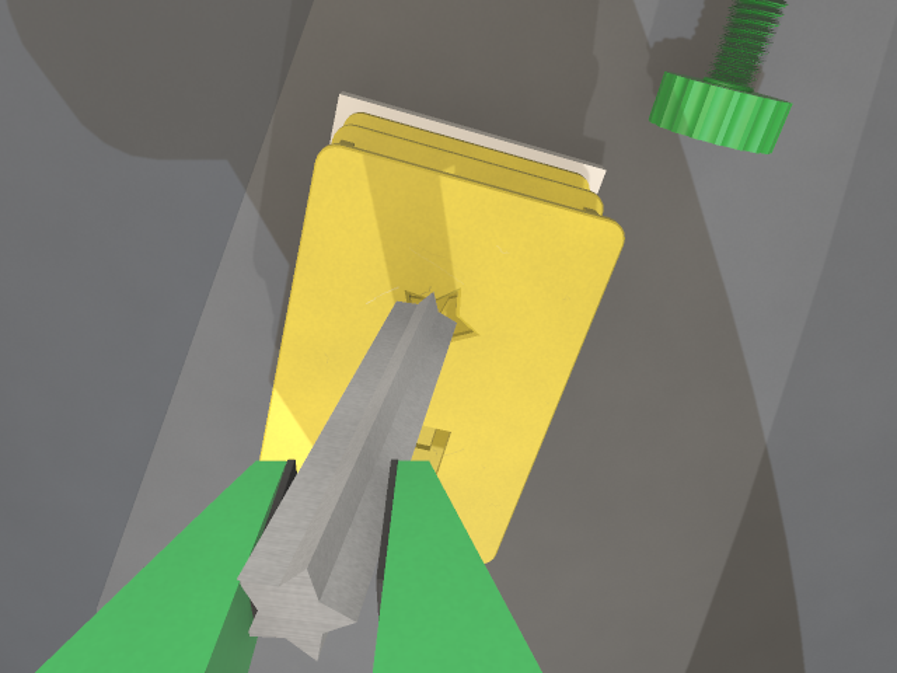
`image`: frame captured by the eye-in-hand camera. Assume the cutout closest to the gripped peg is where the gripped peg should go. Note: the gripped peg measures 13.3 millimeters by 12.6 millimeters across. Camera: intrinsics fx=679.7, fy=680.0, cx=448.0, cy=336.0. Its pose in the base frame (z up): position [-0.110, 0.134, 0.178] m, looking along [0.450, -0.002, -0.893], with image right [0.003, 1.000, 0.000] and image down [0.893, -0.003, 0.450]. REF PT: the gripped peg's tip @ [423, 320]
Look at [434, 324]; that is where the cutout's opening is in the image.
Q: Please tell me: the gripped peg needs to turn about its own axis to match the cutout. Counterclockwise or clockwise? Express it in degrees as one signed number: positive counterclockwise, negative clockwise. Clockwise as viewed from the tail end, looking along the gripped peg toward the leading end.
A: -15

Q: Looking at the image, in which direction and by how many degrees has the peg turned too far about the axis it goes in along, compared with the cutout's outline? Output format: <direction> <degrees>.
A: counterclockwise 15

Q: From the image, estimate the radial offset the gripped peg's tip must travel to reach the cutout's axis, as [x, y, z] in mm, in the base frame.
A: [2.4, 2.3, 0.0]

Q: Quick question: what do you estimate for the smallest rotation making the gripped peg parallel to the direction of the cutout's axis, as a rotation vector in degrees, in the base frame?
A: [-8, 2, 0]

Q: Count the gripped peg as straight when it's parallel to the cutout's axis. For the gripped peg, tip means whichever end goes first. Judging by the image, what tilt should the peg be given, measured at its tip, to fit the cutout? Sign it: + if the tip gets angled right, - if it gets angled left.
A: -8°

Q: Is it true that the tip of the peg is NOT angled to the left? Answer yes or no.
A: yes

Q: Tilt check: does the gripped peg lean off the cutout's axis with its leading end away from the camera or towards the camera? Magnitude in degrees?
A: Away, 1 degree

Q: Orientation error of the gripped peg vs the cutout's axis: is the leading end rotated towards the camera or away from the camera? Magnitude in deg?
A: Away, 1 degree

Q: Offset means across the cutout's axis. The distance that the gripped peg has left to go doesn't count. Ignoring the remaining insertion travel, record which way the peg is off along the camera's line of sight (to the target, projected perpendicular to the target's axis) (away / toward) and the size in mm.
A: Toward, 2.2 mm

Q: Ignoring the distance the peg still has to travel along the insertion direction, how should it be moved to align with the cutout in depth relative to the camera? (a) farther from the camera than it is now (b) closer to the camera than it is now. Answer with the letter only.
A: a
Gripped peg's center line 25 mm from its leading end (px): [398, 377]
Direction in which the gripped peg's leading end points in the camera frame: [0.14, -0.42, 0.90]
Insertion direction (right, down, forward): [0.00, -0.45, 0.89]
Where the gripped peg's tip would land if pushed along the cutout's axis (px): [424, 314]
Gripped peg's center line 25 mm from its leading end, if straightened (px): [419, 381]
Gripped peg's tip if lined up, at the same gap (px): [434, 330]
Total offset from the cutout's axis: 3.3 mm
